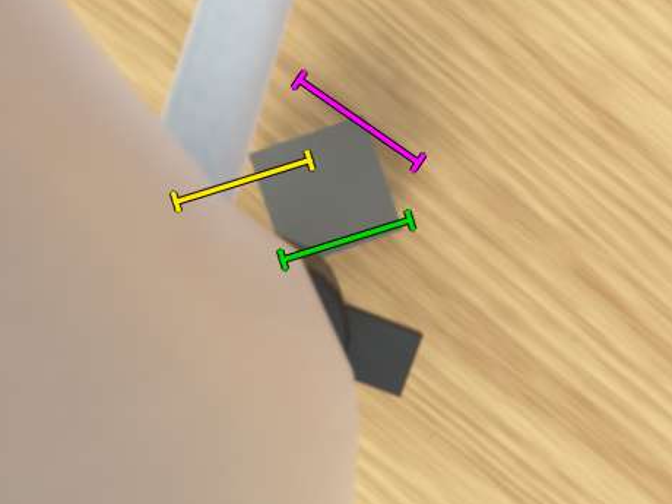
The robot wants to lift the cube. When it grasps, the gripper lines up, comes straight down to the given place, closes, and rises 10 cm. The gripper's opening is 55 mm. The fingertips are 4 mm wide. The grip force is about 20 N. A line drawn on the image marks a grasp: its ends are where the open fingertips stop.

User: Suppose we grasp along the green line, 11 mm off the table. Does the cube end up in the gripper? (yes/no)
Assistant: yes
